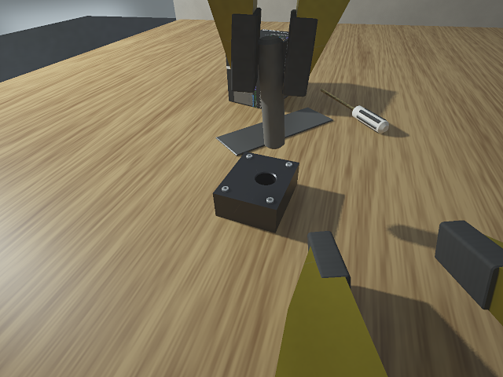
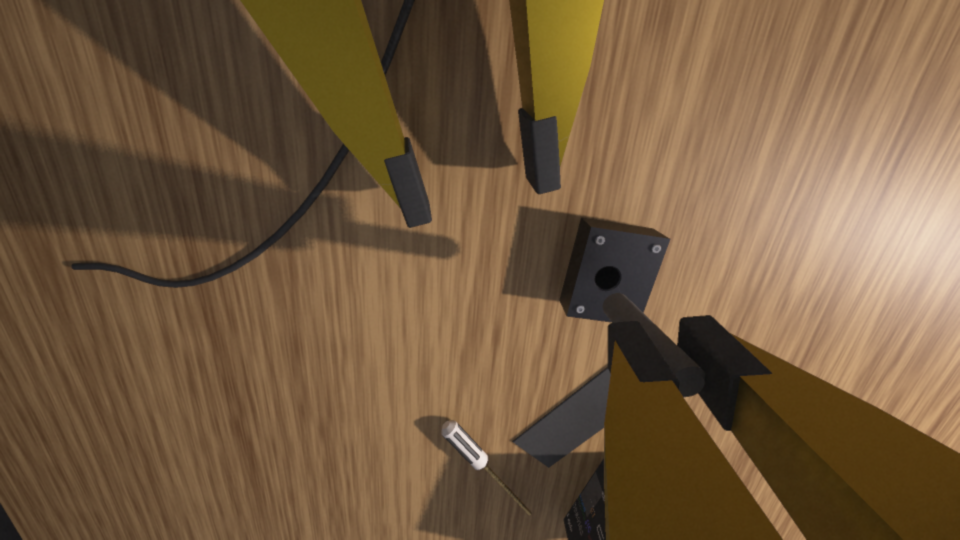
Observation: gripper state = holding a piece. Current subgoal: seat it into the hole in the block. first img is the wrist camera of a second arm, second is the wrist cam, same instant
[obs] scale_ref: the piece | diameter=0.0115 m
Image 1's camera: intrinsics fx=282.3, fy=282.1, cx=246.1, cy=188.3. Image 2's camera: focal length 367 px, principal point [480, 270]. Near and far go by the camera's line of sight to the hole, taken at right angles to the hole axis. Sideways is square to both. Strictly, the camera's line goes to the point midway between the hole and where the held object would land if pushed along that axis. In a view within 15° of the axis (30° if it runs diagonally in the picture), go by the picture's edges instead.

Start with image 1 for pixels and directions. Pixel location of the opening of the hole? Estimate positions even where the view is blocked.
[265, 178]
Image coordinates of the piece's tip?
[274, 145]
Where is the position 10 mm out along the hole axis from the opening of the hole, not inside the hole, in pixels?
[266, 164]
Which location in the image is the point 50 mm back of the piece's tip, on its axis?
[270, 48]
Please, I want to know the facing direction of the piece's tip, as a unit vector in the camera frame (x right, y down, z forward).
[0.10, 0.78, 0.62]
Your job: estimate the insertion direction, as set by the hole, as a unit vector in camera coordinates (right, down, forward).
[0.03, 0.77, 0.63]
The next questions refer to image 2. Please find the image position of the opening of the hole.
[607, 278]
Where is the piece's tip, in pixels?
[613, 303]
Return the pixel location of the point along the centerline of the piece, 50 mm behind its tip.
[682, 376]
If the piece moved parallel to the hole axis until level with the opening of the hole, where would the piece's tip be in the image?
[598, 282]
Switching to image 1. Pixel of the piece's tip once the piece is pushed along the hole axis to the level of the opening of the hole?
[273, 177]
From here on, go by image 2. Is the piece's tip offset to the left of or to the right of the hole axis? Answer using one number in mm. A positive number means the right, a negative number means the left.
-4.6
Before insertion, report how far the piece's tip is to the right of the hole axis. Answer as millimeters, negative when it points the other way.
-4.6
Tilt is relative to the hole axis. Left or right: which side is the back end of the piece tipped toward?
Right
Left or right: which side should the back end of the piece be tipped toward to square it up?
Left
